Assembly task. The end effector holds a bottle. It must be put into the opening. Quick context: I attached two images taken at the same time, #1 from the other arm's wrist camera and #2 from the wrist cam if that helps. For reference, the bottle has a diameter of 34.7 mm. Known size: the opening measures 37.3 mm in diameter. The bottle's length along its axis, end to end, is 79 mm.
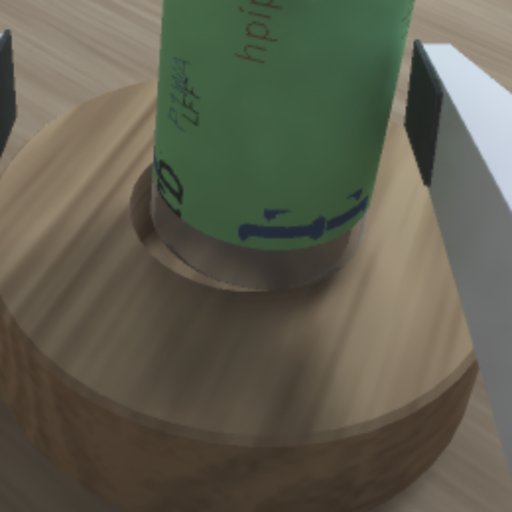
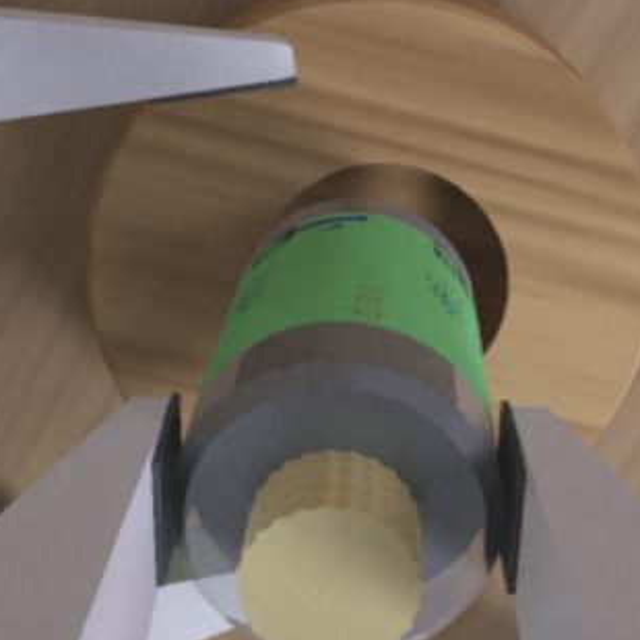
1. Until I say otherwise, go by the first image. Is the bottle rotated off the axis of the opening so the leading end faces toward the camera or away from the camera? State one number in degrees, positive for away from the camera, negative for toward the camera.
0
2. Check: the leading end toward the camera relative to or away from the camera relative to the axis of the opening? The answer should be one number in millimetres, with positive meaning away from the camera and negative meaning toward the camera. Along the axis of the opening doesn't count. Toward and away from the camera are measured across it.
-4.0
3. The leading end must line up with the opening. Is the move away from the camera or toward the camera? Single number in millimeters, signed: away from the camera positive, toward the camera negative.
4.0
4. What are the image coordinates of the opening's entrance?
[241, 208]
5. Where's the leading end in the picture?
[256, 219]
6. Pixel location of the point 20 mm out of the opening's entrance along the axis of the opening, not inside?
[252, 112]
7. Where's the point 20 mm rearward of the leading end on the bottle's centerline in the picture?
[270, 121]
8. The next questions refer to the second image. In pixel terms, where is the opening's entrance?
[382, 287]
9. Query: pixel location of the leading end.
[355, 309]
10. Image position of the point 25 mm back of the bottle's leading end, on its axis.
[349, 372]
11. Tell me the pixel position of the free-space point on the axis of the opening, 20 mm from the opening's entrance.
[379, 334]
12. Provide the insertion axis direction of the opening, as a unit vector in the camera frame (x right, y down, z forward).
[0.04, -0.40, 0.92]
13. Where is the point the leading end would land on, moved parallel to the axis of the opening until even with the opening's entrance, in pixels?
[356, 305]
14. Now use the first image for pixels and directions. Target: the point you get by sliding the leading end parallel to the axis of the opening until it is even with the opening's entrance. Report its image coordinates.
[255, 226]
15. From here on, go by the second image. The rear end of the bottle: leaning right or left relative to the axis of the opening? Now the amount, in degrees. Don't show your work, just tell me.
0 degrees
